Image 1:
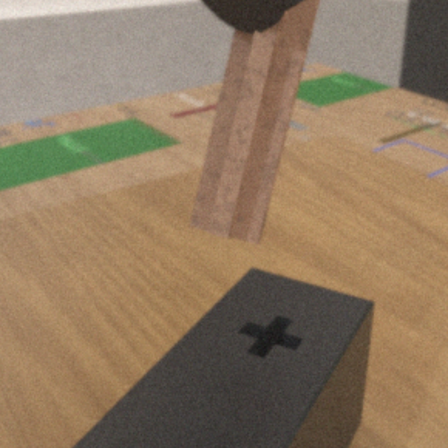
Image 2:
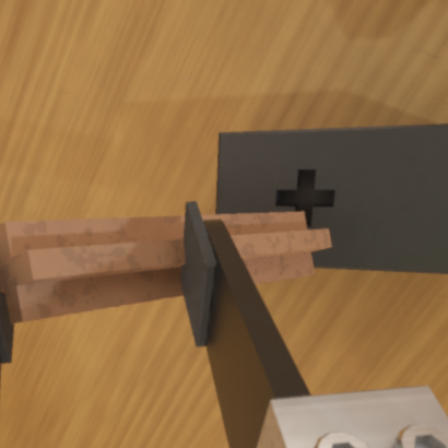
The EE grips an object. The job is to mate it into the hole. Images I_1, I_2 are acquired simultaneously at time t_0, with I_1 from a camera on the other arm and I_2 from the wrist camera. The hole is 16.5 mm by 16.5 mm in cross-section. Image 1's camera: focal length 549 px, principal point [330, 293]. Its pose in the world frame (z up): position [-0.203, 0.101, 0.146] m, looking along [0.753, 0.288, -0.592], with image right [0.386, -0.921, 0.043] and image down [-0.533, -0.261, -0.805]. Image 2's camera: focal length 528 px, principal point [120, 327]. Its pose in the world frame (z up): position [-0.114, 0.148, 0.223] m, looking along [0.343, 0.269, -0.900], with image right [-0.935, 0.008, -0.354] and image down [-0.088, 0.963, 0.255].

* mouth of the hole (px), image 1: [270, 335]
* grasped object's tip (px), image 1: [225, 235]
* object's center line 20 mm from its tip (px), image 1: [245, 150]
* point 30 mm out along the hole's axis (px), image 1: [268, 235]
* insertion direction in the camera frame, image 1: [-0.04, 0.81, 0.59]
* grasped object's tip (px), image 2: [301, 244]
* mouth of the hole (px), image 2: [304, 198]
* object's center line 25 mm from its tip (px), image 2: [237, 251]
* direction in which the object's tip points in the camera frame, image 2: [0.78, -0.15, 0.60]
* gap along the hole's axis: 27.7 mm
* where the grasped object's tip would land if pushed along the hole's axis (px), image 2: [305, 234]
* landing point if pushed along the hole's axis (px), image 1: [232, 326]
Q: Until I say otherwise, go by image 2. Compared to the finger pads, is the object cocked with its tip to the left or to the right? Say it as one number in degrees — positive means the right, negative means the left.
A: +55
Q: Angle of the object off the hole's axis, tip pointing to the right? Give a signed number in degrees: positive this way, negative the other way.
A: +31
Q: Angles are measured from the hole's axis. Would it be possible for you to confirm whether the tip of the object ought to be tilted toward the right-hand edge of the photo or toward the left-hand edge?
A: It ought to be tilted toward the left-hand edge.
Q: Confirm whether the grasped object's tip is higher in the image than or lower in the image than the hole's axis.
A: lower
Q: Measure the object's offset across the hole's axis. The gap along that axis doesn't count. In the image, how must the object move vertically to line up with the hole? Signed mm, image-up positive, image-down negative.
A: +10.6 mm
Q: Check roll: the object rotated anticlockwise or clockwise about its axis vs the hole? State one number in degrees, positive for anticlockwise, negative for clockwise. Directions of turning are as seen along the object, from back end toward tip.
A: +17
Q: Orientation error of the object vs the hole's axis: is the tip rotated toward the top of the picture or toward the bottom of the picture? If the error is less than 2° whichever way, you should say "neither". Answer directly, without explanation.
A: neither
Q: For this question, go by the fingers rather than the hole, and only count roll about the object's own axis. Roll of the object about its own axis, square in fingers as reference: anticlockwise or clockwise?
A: anticlockwise
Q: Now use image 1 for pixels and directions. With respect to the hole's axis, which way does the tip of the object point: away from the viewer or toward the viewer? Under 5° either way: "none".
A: toward
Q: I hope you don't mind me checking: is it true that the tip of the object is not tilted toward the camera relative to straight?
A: No
